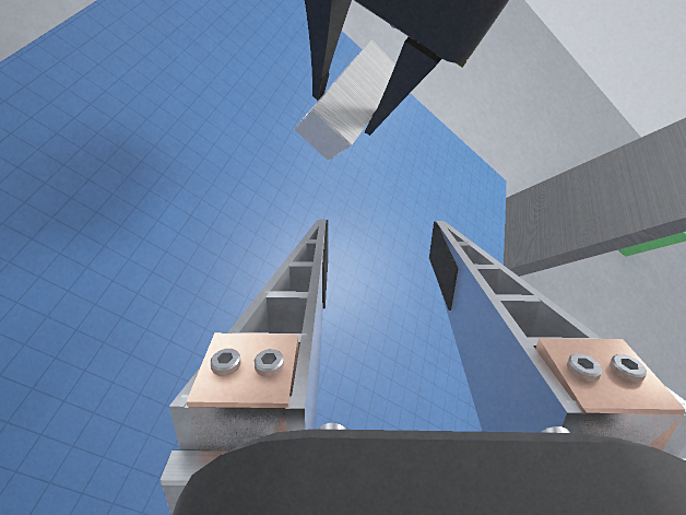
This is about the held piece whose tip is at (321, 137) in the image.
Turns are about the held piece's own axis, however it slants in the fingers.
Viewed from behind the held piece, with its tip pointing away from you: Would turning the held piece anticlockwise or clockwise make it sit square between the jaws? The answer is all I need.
Clockwise
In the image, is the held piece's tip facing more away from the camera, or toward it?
Toward
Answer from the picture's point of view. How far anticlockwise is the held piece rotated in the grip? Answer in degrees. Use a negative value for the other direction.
-18
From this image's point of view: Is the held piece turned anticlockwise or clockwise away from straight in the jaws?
Clockwise
